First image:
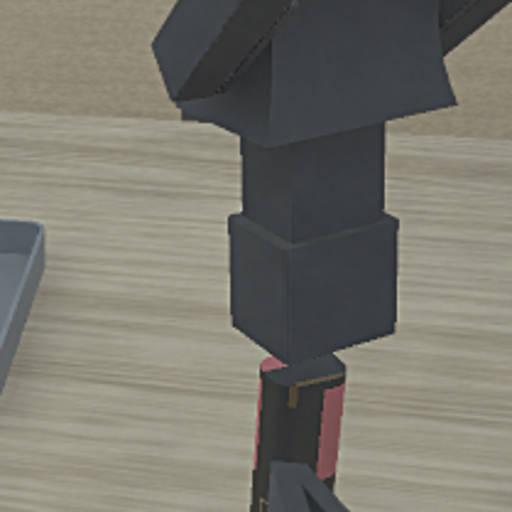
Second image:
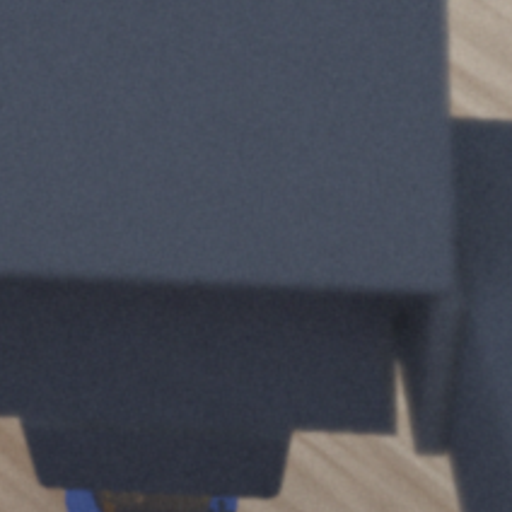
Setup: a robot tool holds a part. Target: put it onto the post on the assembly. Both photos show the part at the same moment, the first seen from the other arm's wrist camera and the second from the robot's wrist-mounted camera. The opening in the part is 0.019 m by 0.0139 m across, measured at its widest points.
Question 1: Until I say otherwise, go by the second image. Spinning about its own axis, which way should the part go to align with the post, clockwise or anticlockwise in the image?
It should go clockwise.
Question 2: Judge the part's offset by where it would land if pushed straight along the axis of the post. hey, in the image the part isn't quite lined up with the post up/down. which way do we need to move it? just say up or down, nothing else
up
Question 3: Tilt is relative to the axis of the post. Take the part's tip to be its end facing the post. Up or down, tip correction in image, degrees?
Up 4.7°
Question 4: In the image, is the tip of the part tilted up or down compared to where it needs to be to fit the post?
down
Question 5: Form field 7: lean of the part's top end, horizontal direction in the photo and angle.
Left, 2.1°
